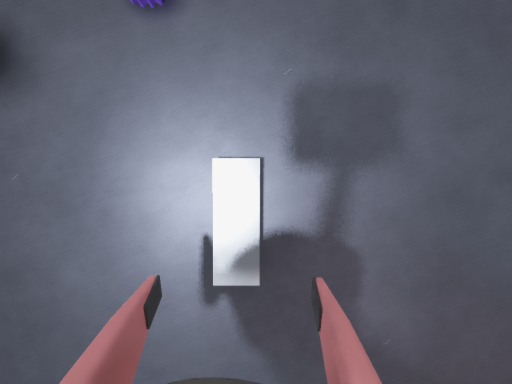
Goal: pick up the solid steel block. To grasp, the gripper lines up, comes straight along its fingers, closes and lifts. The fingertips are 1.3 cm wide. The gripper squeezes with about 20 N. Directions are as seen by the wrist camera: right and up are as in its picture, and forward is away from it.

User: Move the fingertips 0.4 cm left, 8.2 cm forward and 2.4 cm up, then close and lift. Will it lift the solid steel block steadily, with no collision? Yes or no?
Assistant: Yes

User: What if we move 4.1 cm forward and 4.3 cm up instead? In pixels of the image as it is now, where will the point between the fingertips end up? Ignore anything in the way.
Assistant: (240, 198)

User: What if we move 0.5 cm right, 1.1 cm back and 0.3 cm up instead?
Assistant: (245, 287)

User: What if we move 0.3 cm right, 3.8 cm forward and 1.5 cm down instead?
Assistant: (244, 293)

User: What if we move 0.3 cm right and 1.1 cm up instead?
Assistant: (242, 264)

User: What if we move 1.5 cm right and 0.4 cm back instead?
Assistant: (267, 289)

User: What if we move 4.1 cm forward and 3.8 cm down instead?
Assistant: (240, 329)

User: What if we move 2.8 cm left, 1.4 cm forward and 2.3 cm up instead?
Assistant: (185, 236)
